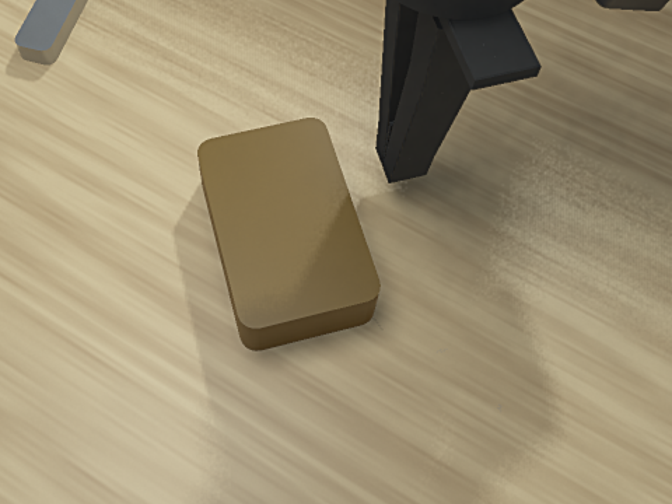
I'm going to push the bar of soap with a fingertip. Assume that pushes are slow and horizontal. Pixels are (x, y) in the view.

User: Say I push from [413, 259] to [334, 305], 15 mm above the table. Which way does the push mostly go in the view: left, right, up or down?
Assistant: left

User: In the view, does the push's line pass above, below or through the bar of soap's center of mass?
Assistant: Below it

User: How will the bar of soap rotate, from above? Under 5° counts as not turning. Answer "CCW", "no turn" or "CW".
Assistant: CW
